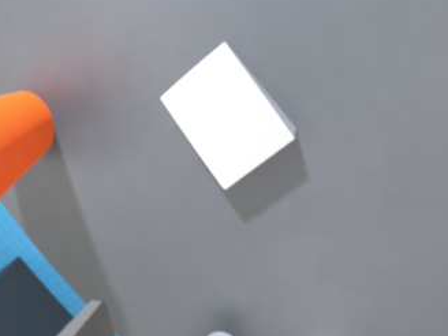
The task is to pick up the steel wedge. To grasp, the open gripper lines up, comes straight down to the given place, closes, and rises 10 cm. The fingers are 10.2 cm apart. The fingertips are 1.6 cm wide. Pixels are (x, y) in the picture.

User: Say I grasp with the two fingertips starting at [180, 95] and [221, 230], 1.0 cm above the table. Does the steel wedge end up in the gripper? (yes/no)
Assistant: no
